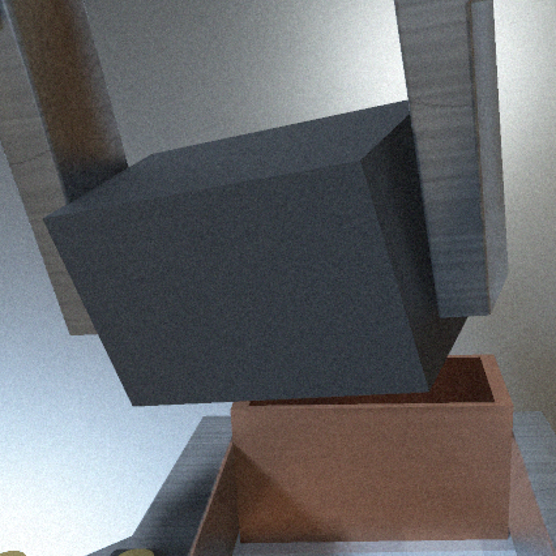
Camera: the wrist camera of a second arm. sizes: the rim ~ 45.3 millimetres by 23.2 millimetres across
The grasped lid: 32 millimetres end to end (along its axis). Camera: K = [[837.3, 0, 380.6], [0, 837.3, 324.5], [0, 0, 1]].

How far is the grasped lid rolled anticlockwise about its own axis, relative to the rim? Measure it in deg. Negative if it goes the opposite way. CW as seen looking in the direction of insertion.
-22
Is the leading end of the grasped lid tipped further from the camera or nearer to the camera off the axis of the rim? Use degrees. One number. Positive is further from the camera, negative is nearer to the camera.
6
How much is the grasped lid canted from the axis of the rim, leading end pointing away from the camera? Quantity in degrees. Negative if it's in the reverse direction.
6
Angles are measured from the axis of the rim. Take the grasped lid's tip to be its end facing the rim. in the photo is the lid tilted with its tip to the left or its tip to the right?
right
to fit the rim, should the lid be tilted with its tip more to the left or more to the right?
left
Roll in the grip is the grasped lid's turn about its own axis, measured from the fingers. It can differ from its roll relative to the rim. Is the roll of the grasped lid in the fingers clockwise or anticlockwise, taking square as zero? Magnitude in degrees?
5° clockwise
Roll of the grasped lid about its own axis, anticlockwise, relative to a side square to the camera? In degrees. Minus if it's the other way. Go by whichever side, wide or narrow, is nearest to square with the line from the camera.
-34
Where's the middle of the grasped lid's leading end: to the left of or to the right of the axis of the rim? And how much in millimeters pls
10.4 mm left
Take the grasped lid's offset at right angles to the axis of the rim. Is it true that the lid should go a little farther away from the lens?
Yes
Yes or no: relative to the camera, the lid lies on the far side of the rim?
No
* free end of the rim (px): (372, 379)
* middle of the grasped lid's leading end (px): (307, 351)
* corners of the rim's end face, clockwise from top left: (250, 357), (493, 354), (513, 405), (230, 409)
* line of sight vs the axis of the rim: 68°
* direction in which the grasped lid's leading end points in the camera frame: [0.27, 0.87, 0.42]
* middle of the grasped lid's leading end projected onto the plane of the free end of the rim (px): (310, 411)
